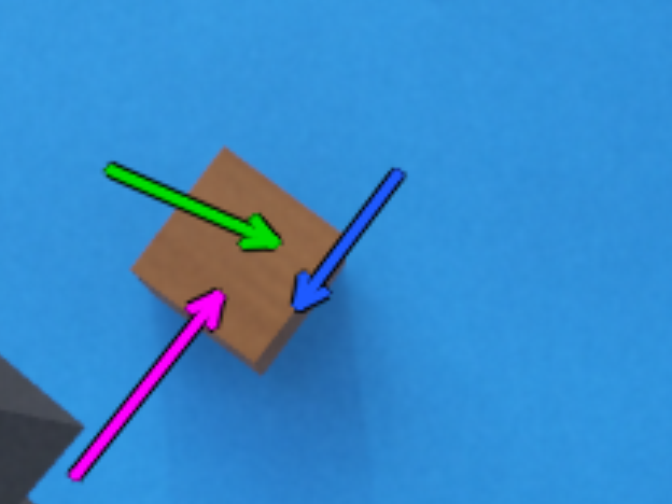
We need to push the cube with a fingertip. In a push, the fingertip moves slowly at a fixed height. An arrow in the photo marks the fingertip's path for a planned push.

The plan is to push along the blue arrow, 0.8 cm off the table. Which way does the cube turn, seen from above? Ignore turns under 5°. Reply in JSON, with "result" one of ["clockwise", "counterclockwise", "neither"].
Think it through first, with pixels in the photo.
The push goes from [397, 174] to [298, 305].
In the photo, it goes mostly down.
The center of mass is at [244, 267]. Projected to the push's height, it's at [245, 272].
The push's line passes right of the center of mass.
Pushing down, right of the center of mass, turns it clockwise.
Answer: {"result": "clockwise"}
